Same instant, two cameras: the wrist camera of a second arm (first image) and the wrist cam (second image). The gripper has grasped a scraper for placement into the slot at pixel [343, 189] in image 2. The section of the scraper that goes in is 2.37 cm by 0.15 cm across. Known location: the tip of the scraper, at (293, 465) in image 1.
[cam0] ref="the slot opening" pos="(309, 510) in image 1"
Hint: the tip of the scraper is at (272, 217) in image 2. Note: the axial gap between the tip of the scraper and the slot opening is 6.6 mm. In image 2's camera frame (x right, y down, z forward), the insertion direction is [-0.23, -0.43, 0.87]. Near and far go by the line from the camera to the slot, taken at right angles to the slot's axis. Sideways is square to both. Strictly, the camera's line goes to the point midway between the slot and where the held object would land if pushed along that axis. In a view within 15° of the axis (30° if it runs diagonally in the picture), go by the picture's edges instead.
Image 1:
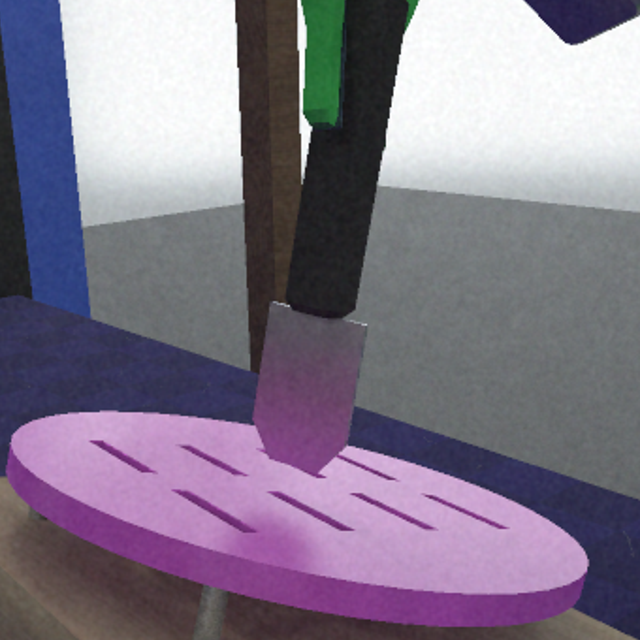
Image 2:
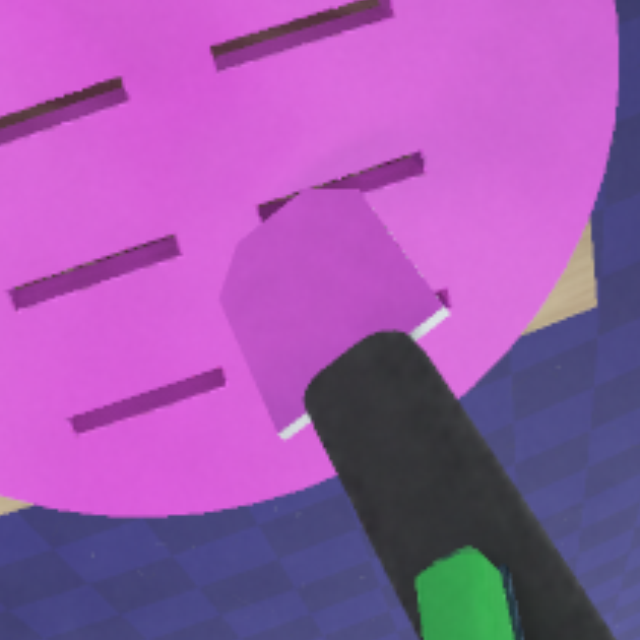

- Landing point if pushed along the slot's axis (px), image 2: (262, 197)
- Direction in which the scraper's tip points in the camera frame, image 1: [-0.15, 0.95, 0.28]
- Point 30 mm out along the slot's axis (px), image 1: (339, 375)
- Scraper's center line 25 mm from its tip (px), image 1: (310, 358)
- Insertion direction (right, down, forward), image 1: [-0.20, 0.96, 0.18]
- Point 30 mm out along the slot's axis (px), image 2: (413, 290)

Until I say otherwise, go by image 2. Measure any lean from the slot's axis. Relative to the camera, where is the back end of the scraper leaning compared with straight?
Away from the camera
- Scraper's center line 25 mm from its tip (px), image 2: (333, 322)
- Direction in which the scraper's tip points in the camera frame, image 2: [-0.29, -0.50, 0.82]
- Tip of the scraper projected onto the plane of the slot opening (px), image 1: (287, 493)
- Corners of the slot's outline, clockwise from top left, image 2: (257, 206), (421, 151), (426, 173), (263, 228)

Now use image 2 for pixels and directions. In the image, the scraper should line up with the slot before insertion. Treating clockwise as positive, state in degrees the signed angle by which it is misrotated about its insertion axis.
-23°

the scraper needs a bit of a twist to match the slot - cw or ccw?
cw

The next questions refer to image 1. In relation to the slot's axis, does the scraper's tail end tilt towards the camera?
Yes

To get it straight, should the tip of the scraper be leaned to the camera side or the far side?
Lean it 6° to the camera side.

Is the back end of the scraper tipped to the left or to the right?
left
